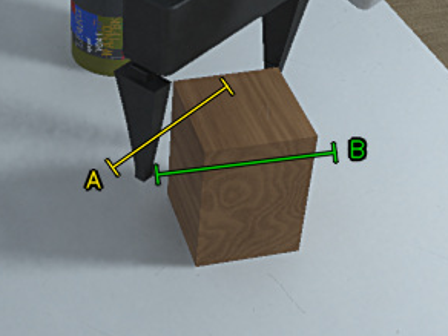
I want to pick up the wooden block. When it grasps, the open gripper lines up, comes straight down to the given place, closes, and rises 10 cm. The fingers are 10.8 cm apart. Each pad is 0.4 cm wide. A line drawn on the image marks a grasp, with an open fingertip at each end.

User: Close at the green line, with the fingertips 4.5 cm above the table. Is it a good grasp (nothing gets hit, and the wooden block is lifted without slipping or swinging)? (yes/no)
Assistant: yes
